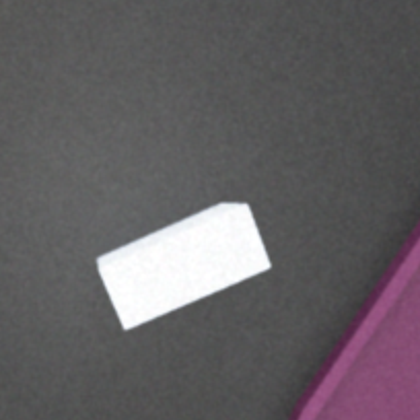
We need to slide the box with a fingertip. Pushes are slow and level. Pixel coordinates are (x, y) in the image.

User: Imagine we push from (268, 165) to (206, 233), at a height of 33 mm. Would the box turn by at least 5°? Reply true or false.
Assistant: false
